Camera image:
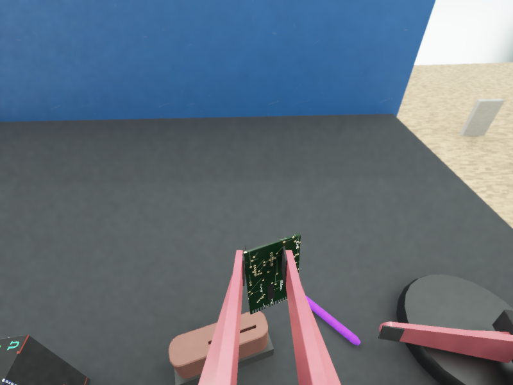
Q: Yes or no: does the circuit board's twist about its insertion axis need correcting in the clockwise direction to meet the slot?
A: Yes
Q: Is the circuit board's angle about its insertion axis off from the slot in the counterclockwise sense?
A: Yes.
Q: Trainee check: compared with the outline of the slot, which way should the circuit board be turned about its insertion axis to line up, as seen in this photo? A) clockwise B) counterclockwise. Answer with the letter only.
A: A
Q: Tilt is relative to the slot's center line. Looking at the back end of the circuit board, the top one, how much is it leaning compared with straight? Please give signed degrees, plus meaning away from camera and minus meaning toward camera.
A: +6°
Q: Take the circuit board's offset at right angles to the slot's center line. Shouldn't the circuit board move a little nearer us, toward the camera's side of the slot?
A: Yes
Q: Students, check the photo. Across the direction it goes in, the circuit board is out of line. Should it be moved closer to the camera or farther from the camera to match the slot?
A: Closer
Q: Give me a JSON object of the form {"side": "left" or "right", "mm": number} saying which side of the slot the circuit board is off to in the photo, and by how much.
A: {"side": "right", "mm": 33}
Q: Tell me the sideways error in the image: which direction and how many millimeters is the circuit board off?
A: Right, 33 mm
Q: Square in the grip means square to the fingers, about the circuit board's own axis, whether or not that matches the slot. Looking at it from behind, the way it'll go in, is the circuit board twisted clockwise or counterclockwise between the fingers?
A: counterclockwise
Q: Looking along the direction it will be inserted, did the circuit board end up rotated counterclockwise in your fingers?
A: Yes
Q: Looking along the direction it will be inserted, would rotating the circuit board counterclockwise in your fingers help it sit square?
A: No
